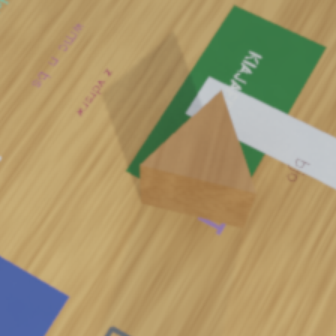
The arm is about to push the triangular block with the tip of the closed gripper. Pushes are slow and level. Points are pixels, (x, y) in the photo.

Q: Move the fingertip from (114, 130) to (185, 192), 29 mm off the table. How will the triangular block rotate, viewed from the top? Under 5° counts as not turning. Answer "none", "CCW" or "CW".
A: CCW
